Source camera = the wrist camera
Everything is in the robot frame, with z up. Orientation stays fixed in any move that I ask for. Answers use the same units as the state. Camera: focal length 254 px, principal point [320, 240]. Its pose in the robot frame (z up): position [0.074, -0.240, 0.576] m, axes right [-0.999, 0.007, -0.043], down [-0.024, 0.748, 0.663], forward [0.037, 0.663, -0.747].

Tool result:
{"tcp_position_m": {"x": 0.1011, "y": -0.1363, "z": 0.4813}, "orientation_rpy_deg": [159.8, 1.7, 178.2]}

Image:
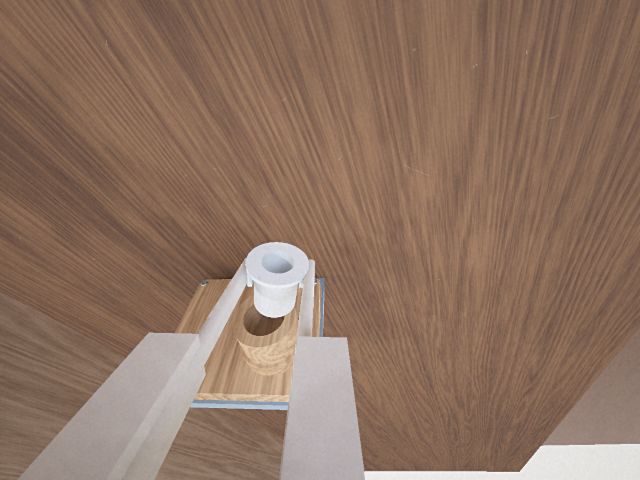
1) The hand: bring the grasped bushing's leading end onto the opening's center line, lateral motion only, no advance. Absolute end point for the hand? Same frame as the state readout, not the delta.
{"x": 0.1101, "y": -0.1357, "z": 0.4830}
